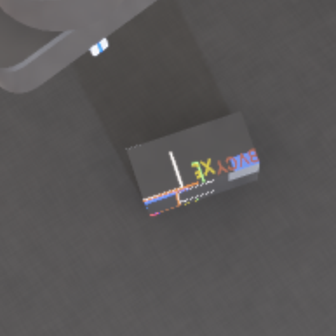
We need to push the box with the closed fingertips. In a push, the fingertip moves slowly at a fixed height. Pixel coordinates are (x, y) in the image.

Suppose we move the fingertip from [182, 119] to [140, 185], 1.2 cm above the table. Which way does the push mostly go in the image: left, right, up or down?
down

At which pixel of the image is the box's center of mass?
[194, 165]

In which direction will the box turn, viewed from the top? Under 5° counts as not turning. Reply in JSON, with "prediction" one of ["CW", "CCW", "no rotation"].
{"prediction": "CCW"}
